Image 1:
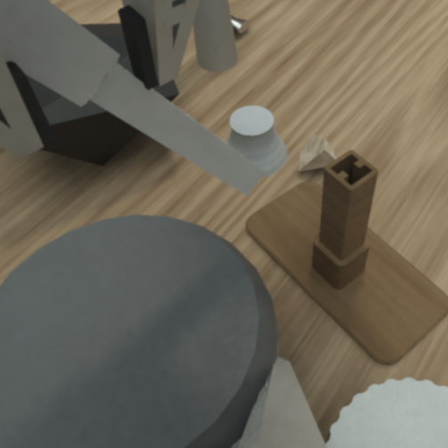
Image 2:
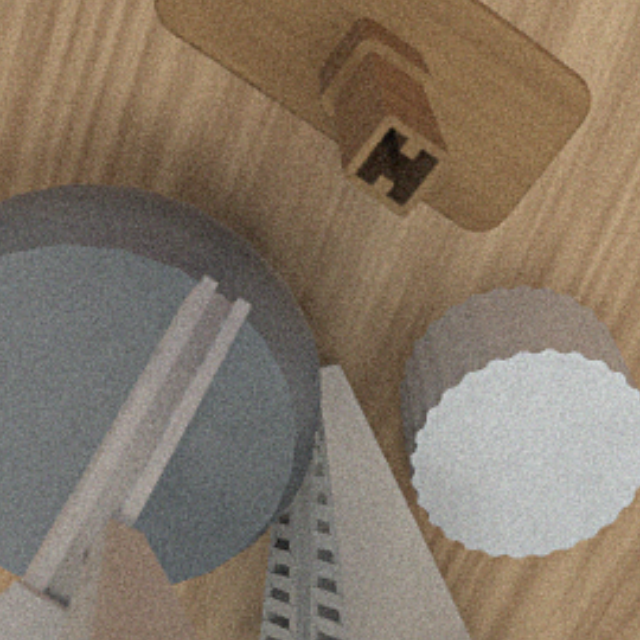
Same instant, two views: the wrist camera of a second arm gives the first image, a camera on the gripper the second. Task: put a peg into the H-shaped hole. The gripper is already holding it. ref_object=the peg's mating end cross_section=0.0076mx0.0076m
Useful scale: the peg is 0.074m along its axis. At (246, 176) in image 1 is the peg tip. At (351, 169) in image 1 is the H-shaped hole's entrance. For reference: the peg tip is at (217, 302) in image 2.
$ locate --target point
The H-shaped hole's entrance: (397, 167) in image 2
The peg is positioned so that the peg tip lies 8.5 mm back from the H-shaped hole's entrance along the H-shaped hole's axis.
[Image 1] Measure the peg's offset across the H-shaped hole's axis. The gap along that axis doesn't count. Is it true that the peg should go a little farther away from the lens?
Yes

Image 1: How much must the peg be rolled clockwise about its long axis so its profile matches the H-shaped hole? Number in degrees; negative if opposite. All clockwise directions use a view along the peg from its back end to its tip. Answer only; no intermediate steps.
3

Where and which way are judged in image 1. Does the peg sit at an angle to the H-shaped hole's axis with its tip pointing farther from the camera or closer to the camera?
farther

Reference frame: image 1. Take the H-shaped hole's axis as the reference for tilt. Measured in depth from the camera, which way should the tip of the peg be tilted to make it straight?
Toward the camera

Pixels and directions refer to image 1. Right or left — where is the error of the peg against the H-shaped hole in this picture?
Left

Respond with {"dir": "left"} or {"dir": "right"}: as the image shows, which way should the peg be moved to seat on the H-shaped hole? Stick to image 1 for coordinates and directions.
{"dir": "right"}

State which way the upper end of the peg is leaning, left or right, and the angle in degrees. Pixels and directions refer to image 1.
Left, 26 degrees

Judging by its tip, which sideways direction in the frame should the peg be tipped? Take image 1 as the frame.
Left
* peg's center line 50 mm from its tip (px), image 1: (95, 75)
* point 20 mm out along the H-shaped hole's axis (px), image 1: (358, 116)
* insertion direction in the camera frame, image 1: [-0.03, 0.60, 0.80]
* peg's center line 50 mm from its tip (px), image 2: (49, 600)
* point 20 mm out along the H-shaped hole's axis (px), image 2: (410, 221)
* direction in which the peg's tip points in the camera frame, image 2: [0.42, -0.68, 0.60]
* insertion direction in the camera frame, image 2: [0.09, -0.39, 0.92]
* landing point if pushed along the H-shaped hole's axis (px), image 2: (220, 277)
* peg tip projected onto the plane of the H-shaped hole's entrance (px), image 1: (248, 197)

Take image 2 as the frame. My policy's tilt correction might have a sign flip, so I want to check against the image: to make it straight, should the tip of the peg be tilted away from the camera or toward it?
The tip should be tilted away from the camera.

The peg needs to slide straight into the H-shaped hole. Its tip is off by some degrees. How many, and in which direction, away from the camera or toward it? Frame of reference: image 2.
23 degrees, toward the camera.
